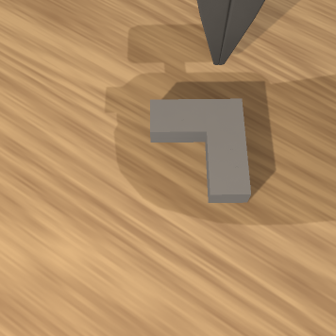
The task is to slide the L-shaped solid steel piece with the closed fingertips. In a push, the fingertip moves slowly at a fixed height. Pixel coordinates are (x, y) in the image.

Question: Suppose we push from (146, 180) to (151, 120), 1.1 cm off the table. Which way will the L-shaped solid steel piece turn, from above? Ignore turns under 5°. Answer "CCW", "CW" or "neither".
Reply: CW
